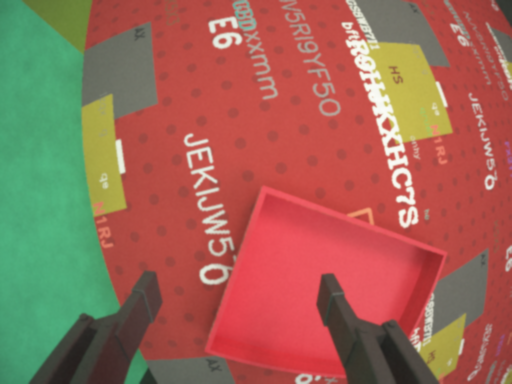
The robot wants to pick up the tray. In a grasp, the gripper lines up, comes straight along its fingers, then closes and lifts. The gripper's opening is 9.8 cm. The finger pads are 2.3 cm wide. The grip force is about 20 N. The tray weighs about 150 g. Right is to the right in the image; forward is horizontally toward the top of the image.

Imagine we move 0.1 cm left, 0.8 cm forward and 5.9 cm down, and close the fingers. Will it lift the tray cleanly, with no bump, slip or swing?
Yes.
